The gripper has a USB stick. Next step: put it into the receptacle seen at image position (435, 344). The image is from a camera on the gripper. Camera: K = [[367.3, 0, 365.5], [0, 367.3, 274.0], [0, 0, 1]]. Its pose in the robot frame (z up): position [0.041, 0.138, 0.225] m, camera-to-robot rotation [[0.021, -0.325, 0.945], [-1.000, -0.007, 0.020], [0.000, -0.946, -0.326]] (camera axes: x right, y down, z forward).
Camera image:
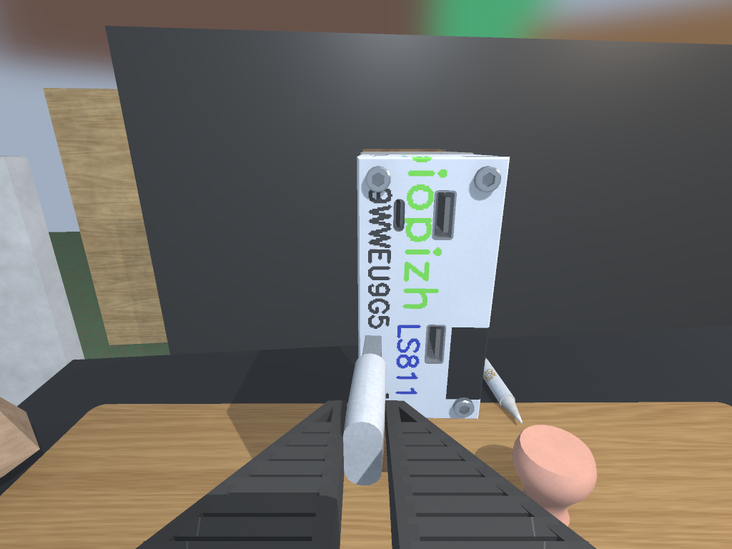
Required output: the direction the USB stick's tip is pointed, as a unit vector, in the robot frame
[1.00, -0.05, 0.00]

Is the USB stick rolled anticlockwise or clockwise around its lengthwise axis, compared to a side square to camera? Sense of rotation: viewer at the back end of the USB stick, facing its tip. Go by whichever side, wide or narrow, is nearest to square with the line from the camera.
Anticlockwise

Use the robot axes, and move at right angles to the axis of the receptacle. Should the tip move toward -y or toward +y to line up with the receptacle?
-y

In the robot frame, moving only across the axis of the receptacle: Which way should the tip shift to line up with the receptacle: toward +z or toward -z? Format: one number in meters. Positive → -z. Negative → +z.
0.0026

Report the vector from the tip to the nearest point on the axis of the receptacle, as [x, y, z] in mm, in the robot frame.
[0.0, -18.7, -2.6]

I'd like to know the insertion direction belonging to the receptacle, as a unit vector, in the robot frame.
[1.00, 0.00, 0.00]

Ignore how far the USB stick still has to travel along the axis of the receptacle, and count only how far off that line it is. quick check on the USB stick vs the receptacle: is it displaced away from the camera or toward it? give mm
toward the camera, 5.7 mm

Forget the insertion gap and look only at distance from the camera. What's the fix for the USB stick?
Move it away from the camera.

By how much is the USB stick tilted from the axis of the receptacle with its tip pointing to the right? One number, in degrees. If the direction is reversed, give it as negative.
3

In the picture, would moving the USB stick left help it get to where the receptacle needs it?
No

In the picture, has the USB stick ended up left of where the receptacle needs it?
Yes
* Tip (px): [373, 354]
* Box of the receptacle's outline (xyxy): [426, 326, 444, 362]
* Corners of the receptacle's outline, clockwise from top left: [428, 326], [444, 326], [441, 362], [426, 362]
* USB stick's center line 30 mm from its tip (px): [364, 434]
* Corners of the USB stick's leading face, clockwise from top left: [365, 334], [381, 335], [381, 373], [365, 373]
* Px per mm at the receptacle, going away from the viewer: 2.9
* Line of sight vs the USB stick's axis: 31°
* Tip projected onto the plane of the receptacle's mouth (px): [373, 336]
